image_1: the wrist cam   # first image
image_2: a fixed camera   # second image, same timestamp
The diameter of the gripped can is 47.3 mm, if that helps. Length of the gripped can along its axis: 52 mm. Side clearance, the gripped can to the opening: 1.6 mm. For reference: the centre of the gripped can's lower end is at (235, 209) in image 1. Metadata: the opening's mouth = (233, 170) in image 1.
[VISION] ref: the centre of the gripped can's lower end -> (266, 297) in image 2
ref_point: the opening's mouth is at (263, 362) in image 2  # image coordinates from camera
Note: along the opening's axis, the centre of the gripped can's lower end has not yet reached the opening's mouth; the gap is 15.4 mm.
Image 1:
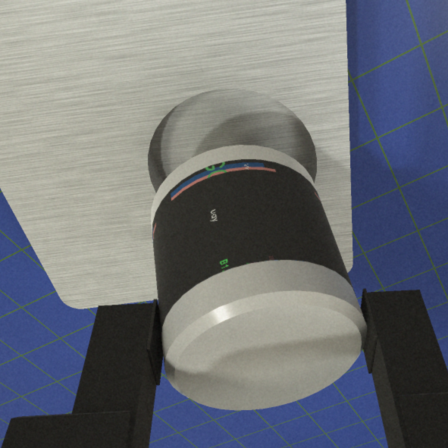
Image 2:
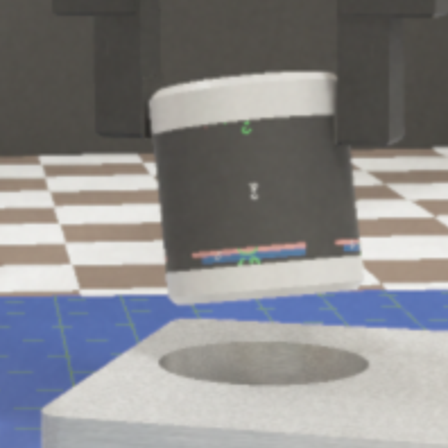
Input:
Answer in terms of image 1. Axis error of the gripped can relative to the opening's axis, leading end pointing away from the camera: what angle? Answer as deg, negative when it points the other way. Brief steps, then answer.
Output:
Leading end at (235, 209)
50 mm back along its center line: (268, 356)
If it were straight, that would be at (235, 342)
The difference has a component of 17.6 px further from the camera
At about 2.88 px/mm, that's 17.6 / 2.88 = 6.1 mm
Its rear end leans asin(6.1 / 50) = 7° that way, so its leading end points nearer to the camera
=> -7
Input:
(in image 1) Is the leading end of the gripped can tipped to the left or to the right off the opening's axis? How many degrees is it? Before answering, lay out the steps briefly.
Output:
Leading end at (235, 209)
50 mm back along its center line: (268, 356)
If it were straight, that would be at (235, 342)
The difference has a component of 33.8 px to the right
At about 4.43 px/mm, that's 33.8 / 4.43 = 7.6 mm
Its rear end leans asin(7.6 / 50) = 9° that way, so its leading end points to the left
=> 9° left
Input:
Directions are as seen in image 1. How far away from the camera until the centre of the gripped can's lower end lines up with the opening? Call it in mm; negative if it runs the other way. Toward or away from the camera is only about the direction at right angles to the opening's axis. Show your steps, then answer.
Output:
Image 1: leading end at (235, 209), opening at (233, 170)
Image 2: leading end at (266, 297), opening at (263, 362)
Let g be the gap along the axis, d the offset away from image 1's camera, and s the offset to the right in image 1
s ≈ 0.5 mm
In image 1 it looks 11.1 mm out along the axis: 0.52 g + 0.85 d = 11.1
In image 2 it looks 15.7 mm out along the axis: 0.98 g + 0.19 d + 0.08 s = 15.7
Solving: g = 15.3 mm, d = 3.7 mm
=> -3.7
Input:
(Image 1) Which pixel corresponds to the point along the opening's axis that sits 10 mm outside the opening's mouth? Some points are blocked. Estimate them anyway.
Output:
(233, 188)
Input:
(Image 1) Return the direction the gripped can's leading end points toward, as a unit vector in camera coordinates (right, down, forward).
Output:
[-0.21, -0.77, 0.61]
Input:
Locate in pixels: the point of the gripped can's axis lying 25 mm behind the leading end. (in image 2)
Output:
(256, 194)
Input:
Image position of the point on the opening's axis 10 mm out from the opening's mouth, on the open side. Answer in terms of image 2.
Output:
(262, 321)
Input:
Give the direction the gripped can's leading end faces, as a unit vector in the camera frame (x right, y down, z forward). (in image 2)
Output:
[0.09, 0.99, -0.10]
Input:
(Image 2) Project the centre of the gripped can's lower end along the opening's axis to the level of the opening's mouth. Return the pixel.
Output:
(267, 359)
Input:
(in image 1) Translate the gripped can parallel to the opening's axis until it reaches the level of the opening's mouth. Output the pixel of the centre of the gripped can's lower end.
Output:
(235, 180)
